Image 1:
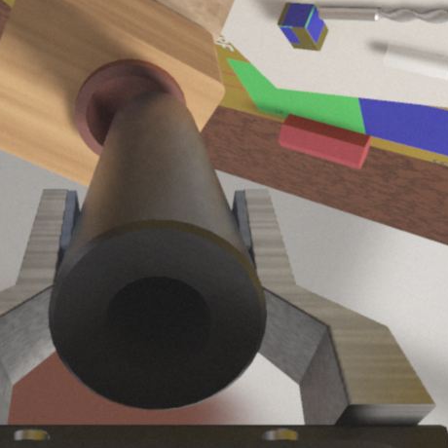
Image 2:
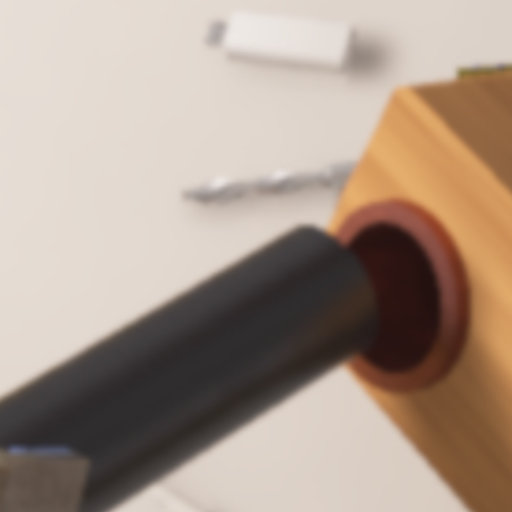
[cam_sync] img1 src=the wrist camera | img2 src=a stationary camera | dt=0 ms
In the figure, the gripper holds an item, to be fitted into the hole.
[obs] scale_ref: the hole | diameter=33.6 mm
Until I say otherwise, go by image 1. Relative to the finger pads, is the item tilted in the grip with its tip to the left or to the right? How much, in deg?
0 degrees

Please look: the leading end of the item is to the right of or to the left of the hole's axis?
right

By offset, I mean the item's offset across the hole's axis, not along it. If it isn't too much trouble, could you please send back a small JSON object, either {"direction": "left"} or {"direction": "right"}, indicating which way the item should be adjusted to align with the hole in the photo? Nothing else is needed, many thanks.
{"direction": "left"}

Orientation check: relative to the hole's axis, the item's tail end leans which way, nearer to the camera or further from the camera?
nearer

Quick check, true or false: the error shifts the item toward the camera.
False

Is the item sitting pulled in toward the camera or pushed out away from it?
Pushed out away from the camera, 0.9 mm.
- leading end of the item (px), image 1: x=153, y=135
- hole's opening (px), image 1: x=131, y=118
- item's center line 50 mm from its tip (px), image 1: x=154, y=173
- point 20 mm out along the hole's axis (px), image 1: x=128, y=145
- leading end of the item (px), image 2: x=327, y=289
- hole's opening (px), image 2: x=388, y=297
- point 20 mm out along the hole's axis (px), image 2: x=321, y=311
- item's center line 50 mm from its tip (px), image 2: x=153, y=395
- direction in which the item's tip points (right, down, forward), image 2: [0.64, -0.31, 0.70]
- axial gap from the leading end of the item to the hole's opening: 10.4 mm
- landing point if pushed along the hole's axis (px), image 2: x=361, y=283
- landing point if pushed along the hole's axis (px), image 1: x=153, y=121
